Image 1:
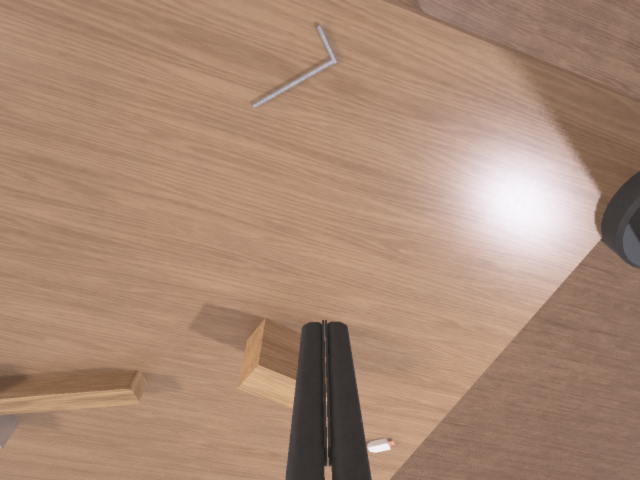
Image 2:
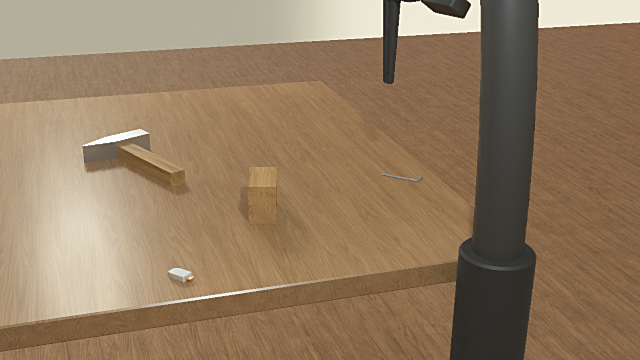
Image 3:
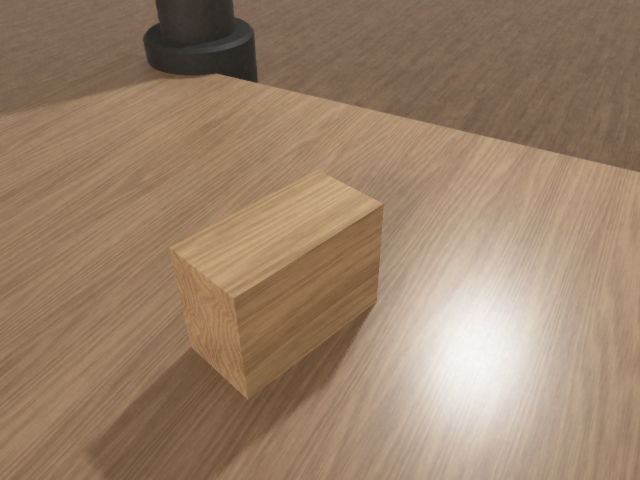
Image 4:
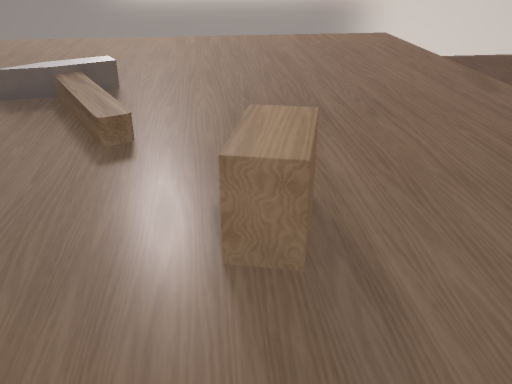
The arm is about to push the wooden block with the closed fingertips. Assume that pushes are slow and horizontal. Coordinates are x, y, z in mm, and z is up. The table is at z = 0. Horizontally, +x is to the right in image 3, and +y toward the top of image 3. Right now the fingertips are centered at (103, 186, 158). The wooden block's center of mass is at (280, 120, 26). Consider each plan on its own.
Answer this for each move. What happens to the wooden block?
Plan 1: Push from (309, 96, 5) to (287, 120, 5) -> It slides, and turns counterclockwise by about 25° (seen from above).
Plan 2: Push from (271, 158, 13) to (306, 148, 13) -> It slides, and turns clockwise by about 30° (seen from above).
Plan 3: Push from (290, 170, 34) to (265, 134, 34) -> It slides along with almost no turn.
